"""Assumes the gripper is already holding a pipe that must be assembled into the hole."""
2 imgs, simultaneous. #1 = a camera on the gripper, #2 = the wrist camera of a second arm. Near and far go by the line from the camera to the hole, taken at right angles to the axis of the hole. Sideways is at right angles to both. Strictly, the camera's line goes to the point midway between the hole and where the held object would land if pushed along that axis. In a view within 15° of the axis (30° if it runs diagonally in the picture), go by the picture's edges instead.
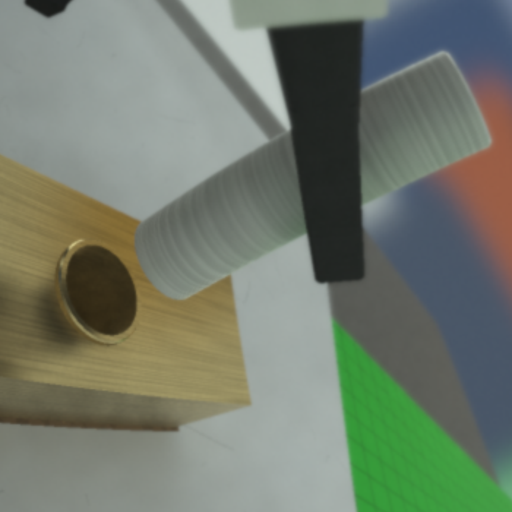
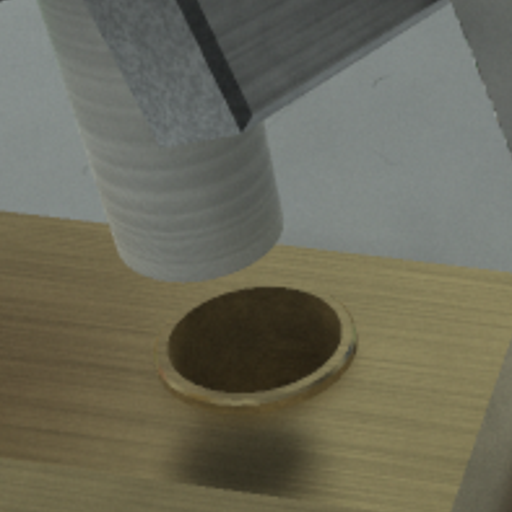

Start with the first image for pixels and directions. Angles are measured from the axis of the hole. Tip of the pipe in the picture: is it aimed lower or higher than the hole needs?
lower
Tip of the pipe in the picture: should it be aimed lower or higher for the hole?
higher
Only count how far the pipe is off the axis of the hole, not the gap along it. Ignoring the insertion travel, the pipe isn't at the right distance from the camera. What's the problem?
It's too far from the camera.
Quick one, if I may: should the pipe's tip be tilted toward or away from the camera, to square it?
Away
